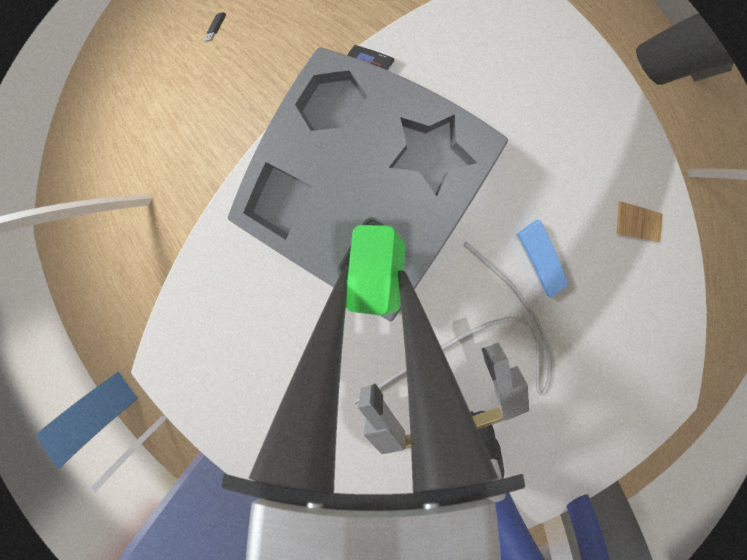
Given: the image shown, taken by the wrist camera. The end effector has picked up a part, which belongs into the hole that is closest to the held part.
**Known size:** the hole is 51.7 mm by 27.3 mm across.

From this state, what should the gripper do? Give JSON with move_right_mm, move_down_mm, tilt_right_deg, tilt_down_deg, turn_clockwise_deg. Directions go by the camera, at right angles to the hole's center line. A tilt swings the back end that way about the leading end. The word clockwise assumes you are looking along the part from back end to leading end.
{"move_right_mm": -15.4, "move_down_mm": -8.7, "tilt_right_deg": 8, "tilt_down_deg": 19, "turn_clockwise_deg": 29}

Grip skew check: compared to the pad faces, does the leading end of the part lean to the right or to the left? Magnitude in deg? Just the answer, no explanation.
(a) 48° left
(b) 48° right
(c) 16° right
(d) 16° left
c
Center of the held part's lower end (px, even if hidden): [385, 274]
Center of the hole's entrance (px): [368, 255]
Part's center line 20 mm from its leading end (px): [377, 271]
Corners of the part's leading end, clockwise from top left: [371, 239], [405, 241], [398, 311], [365, 308]
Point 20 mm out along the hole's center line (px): [363, 260]
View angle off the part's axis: 14°
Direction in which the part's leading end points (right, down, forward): [0.27, 0.07, 0.96]

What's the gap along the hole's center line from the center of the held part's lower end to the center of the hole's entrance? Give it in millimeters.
Can't tell exactly from nearly end-on: roughly 9 to 30 mm. A look from the side would help.
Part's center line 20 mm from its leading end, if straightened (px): [381, 283]
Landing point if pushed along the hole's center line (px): [388, 267]
